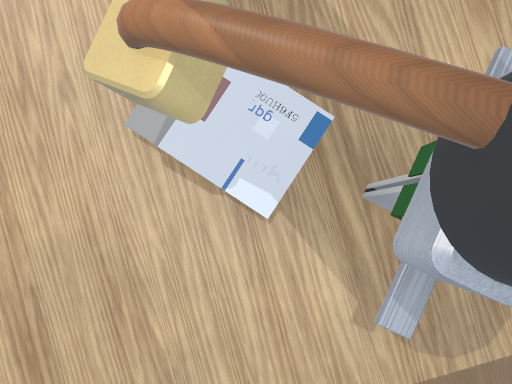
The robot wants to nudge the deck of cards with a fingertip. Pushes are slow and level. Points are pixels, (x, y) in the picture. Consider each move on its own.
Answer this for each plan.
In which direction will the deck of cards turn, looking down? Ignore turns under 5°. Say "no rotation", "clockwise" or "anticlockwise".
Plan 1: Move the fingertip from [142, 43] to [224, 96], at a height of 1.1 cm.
clockwise
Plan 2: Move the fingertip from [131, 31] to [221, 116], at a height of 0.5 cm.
no rotation
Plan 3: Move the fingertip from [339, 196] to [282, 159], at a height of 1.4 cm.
no rotation
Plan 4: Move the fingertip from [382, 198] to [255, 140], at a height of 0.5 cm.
no rotation
